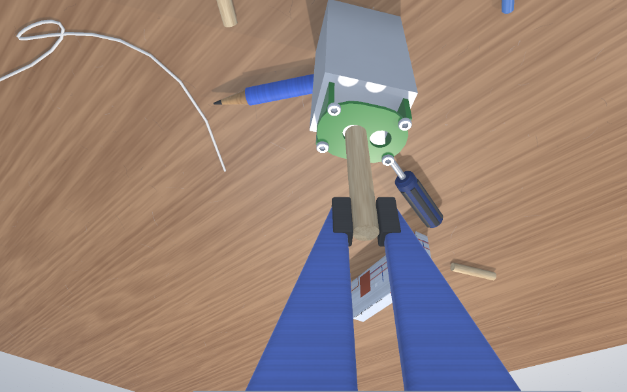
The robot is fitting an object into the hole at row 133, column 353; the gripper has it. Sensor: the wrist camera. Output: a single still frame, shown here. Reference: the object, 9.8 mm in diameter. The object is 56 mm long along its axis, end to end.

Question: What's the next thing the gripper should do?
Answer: Tilt the object's back end 2° to the left, pivoting on its tip. Shift the object 1.1 mm to the left and 17.7 mm away from the viewer. Then guide it straight in.

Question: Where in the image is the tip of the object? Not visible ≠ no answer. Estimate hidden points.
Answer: [355, 134]

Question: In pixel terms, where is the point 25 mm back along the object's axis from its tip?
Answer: [359, 172]

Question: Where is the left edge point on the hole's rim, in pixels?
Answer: [342, 134]

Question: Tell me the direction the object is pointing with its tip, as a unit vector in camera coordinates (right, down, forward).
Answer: [0.00, -0.74, 0.67]

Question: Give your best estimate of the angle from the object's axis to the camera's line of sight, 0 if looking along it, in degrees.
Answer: 39

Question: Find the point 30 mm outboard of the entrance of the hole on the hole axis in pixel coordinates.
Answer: [354, 173]

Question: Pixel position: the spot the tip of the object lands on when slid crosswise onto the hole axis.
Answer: [354, 163]

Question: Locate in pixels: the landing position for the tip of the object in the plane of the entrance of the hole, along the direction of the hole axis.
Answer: [354, 104]
